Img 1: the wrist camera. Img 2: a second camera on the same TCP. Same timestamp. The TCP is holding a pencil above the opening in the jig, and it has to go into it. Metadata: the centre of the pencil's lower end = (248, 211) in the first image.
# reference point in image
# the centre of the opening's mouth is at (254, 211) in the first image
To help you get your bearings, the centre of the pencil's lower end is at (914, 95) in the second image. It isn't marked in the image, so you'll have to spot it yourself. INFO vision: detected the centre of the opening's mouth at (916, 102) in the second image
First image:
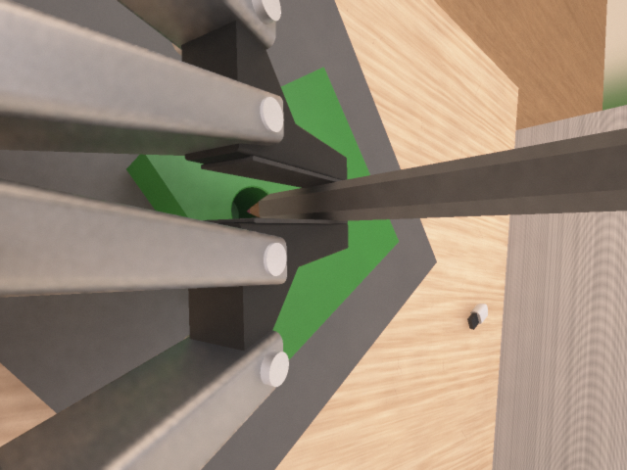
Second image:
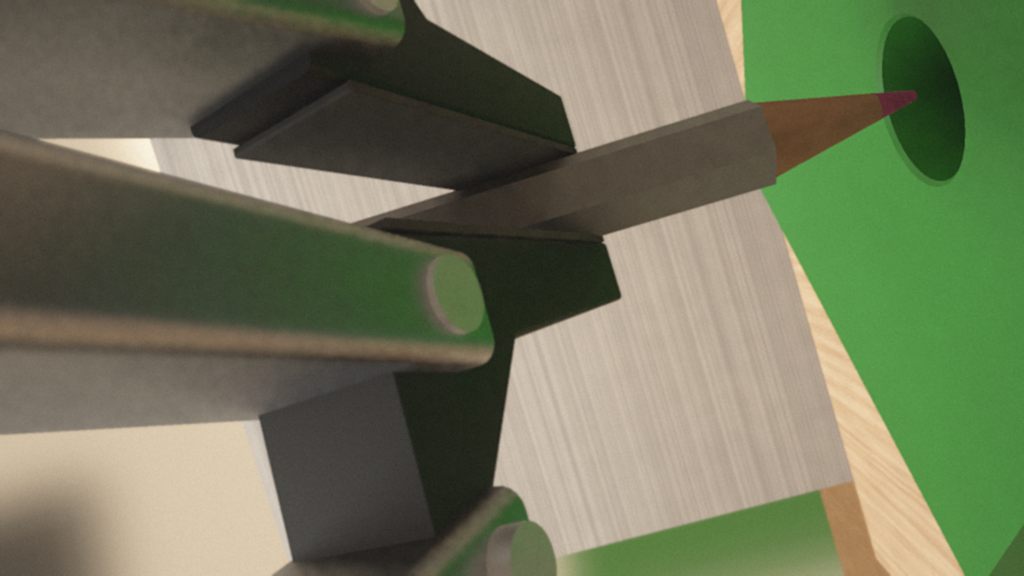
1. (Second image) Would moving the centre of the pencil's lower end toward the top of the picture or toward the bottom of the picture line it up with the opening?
down
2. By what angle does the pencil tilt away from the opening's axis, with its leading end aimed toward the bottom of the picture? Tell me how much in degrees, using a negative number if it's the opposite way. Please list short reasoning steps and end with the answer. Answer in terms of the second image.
Leading end at (914, 95)
30 mm back along its center line: (590, 193)
If it were straight, that would be at (591, 195)
The difference has a component of 2.1 px toward the top of the picture
At about 10.71 px/mm, that's 2.1 / 10.71 = 0.2 mm
Its back end leans asin(0.2 / 30) = 0° that way
=> 0
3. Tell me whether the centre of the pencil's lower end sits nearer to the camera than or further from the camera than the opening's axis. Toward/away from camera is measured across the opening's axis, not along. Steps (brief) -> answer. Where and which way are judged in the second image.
The second image: leading end at (914, 95), opening at (916, 102)
The first image: leading end at (248, 211), opening at (254, 211)
Let g be the gap along the axis, d the offset away from the second image's camera, and s the offset downward in the second image
s ≈ -0.7 mm
In the second image it looks 0.0 mm out along the axis: 0.92 g + 0.39 d = 0.0
In the first image it looks -1.9 mm out along the axis: 0.46 g + 0.84 d + 0.29 s = -1.9
Solving: g = 1.1 mm, d = -2.6 mm
=> nearer
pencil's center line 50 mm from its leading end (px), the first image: (365, 198)
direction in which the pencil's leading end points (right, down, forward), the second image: [0.95, -0.28, -0.11]
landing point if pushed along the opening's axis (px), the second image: (927, 91)
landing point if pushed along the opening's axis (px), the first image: (247, 211)
